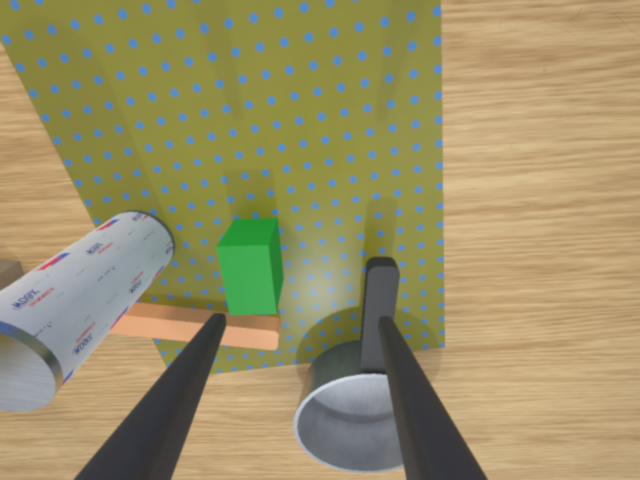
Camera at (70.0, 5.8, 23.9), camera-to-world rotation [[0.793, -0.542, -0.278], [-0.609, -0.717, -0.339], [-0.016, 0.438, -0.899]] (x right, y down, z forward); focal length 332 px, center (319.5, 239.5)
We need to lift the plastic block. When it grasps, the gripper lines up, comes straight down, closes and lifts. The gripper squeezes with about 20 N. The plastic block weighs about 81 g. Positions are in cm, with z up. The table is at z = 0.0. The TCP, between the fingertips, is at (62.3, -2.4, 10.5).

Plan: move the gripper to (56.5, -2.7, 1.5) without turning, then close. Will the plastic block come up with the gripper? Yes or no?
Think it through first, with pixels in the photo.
Open fingertips: (208, 284) and (304, 285)
Their height above the table: 1.5 cm
Way in: clear.
The fingers overlap it by 3.2 cm from their tips.
Width at the pads: 3.4 cm
Once gripped, the pads press on it head-on.
Weight: about 81 g
Center of mass: (254, 264), 2.6 cm horizontally from the middle of where it's gripped
The pads can hold that.
Answer: Yes
